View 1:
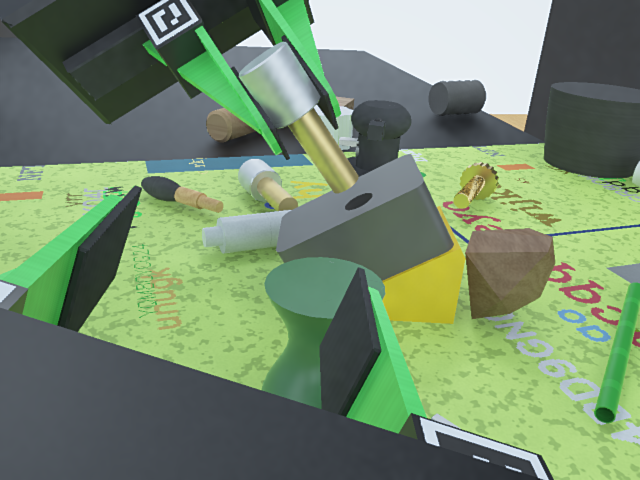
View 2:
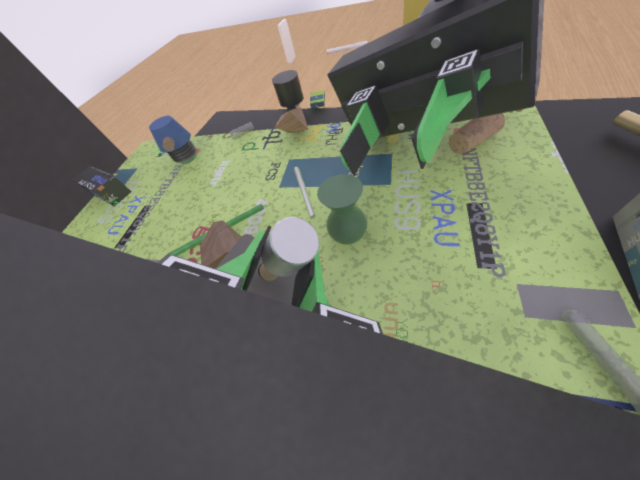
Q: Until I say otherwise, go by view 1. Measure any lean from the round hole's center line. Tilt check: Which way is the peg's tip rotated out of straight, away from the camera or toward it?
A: The tip is rotated 3° away from the camera.
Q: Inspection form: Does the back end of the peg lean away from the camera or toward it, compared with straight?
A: The back end leans 3° toward the camera.
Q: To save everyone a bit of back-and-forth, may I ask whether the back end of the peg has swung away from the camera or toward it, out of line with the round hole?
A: Toward
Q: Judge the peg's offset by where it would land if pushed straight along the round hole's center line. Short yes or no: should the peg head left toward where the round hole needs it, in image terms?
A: No
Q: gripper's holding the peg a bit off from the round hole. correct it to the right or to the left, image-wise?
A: to the right
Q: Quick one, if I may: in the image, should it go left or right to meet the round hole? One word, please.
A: right
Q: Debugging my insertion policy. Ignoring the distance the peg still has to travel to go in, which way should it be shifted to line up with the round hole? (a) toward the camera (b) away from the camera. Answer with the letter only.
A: a
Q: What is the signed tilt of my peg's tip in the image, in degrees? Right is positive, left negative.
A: 5°
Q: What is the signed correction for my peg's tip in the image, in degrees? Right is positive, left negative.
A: -5°
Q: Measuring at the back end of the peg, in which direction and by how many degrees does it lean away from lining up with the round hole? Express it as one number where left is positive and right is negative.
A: +5°
